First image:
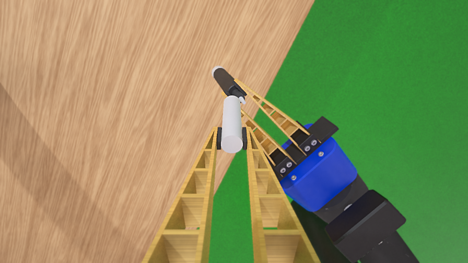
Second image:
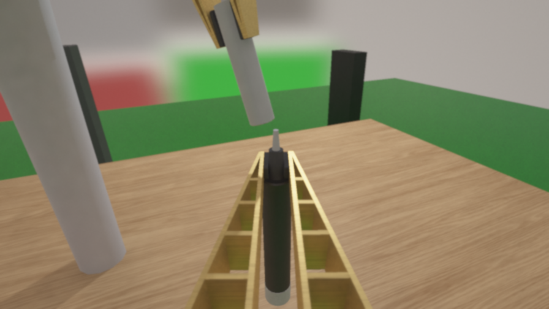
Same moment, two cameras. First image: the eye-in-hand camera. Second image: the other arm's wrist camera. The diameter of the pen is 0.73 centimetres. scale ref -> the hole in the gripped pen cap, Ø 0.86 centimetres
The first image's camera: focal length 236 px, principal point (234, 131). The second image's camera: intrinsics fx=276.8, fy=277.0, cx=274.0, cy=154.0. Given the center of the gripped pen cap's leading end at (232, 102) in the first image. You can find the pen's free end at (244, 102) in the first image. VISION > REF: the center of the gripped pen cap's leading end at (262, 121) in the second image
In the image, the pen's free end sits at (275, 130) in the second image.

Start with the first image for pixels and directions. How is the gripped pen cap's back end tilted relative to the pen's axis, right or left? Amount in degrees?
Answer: 13.4° left
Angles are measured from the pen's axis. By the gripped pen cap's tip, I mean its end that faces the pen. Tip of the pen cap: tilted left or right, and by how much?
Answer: Right by 13.4°
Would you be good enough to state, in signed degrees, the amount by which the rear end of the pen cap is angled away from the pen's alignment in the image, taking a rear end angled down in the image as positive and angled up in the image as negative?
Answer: +6.8°
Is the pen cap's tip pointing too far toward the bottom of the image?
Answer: No
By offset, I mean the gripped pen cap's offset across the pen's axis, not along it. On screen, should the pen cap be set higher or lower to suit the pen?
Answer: lower
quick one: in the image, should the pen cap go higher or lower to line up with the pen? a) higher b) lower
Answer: b
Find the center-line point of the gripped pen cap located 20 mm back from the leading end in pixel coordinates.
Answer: (231, 117)
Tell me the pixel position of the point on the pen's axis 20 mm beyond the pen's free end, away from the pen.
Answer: (252, 112)
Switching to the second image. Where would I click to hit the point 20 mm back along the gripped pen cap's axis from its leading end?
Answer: (249, 77)
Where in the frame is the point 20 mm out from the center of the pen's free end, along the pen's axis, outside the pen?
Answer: (275, 82)
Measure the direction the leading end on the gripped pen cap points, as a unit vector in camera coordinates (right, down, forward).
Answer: [0.26, 0.90, 0.34]
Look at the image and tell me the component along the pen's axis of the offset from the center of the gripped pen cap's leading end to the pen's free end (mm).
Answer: 1.6
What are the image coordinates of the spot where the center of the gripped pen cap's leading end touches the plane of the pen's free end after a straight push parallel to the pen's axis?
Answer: (262, 124)
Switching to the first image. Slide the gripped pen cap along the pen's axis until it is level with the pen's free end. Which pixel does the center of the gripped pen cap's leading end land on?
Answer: (231, 102)
